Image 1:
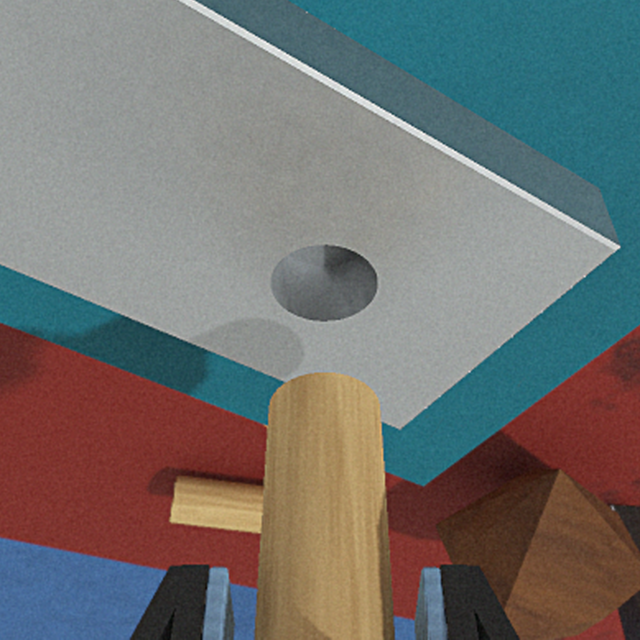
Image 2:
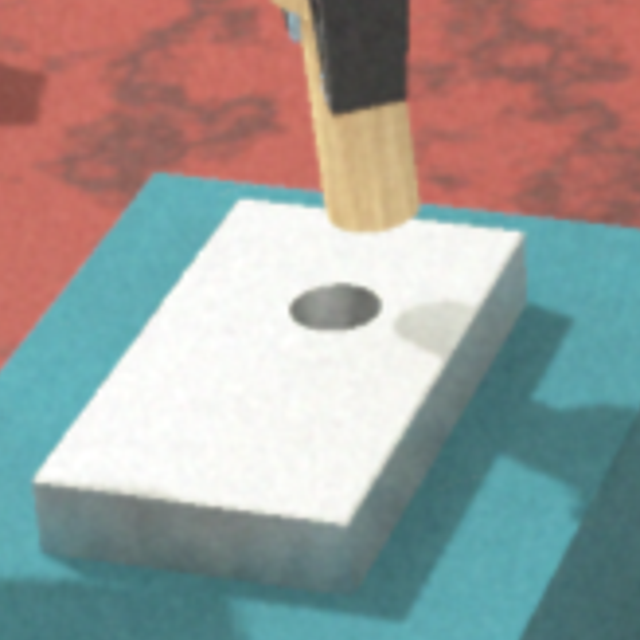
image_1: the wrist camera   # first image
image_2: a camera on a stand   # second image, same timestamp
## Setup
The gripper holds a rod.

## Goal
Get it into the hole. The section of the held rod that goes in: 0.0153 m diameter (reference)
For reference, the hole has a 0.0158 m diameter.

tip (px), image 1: x=324, y=409
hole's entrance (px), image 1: x=324, y=284
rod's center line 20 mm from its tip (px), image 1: x=324, y=540
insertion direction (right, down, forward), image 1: [0.01, -0.67, 0.74]
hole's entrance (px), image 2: x=335, y=307
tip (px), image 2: x=373, y=209
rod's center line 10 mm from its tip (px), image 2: x=366, y=156
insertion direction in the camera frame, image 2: [0.02, 0.87, 0.49]
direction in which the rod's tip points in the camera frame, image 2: [0.07, 0.87, 0.50]
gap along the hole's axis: 17.0 mm
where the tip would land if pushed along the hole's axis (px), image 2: x=379, y=299
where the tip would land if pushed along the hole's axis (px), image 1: x=325, y=319
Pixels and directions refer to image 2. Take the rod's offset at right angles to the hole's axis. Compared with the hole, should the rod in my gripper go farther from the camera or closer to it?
It should go closer to the camera.
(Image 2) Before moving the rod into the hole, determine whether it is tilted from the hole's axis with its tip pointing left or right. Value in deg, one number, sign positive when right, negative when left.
2.9
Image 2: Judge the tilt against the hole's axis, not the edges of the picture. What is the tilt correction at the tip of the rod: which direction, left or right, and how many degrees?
Left, 2.9°
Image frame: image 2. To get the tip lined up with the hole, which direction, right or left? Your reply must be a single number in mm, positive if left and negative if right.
7.3
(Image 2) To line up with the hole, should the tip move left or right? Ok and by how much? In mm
7.3 mm left
